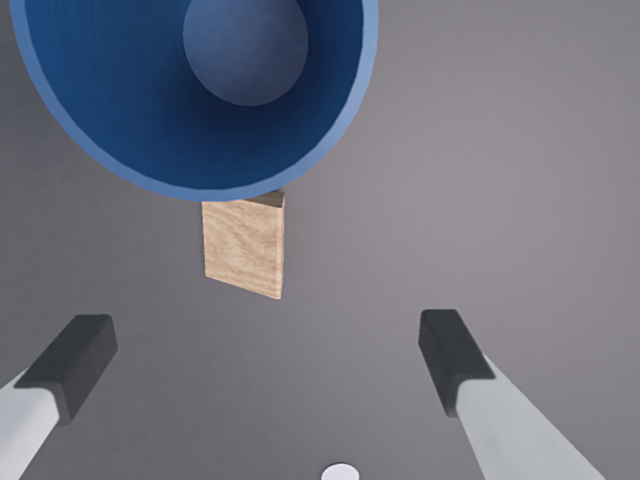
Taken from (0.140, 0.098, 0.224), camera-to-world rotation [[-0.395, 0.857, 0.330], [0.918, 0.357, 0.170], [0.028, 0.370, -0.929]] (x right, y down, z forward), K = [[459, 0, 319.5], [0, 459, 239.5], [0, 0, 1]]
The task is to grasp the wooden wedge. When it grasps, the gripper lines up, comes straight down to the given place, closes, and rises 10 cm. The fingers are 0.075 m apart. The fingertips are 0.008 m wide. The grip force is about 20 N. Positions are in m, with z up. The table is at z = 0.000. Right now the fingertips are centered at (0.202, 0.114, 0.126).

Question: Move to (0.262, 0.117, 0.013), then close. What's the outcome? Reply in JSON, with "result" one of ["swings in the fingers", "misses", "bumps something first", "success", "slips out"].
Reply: {"result": "misses"}

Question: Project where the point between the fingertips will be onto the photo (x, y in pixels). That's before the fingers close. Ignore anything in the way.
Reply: (250, 303)

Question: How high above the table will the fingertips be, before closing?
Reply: 0.013 m

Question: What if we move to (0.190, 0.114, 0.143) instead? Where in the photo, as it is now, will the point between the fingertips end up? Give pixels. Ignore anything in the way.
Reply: (284, 330)

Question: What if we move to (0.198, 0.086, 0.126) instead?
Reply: (165, 281)

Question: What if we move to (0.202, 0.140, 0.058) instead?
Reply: (344, 256)
